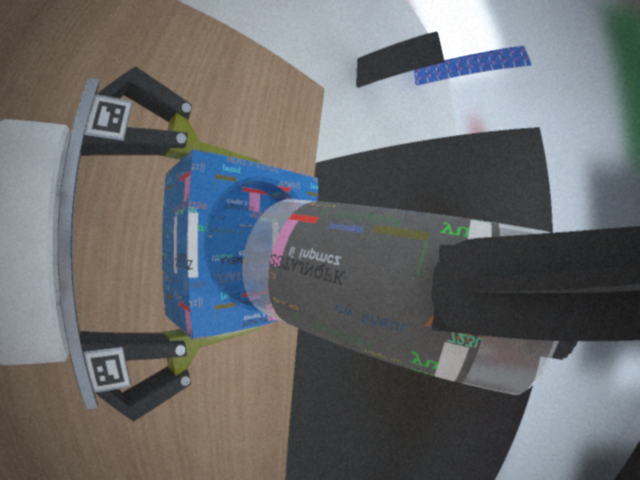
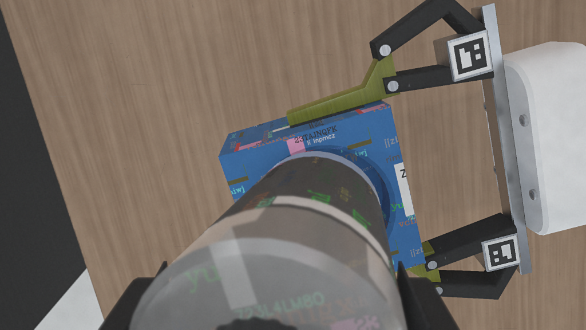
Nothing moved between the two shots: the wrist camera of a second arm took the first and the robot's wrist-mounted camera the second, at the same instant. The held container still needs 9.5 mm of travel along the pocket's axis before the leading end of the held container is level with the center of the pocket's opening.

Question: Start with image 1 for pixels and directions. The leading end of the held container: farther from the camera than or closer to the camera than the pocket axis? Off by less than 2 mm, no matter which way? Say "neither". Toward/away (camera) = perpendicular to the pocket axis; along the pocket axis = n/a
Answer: Farther

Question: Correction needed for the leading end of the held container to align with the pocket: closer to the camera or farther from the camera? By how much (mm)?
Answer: Closer, 3.3 mm

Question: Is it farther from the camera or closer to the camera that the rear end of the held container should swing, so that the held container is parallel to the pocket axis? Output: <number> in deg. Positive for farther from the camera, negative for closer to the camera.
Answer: -9.4

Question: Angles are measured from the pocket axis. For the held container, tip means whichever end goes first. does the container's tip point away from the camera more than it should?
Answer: no

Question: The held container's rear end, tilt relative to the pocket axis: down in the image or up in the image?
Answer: Down

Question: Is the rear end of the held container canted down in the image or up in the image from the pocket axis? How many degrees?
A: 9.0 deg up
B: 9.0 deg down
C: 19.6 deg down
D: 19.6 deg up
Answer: B

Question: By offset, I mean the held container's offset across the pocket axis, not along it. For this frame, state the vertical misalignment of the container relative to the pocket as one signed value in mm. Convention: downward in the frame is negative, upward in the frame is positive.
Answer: -6.2 mm

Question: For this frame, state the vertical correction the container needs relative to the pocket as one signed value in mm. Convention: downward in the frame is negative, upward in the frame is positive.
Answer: +6.2 mm

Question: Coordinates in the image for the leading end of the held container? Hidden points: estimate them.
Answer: (284, 257)

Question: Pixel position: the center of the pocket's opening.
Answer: (266, 243)

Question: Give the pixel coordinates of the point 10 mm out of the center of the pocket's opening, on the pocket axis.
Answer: (280, 243)

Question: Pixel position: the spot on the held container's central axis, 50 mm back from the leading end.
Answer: (392, 284)

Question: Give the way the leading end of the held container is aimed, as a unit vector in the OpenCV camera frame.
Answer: [-0.83, -0.15, 0.54]

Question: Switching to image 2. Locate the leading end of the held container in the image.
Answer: (316, 213)

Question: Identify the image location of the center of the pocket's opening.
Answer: (324, 215)

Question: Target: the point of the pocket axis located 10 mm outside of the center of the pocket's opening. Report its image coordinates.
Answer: (327, 224)

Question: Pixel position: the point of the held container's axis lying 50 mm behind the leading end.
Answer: (301, 262)

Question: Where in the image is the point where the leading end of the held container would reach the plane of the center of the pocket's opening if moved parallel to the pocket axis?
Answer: (314, 204)

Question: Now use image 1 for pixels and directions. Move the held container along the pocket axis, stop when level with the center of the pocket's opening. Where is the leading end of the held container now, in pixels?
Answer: (271, 256)
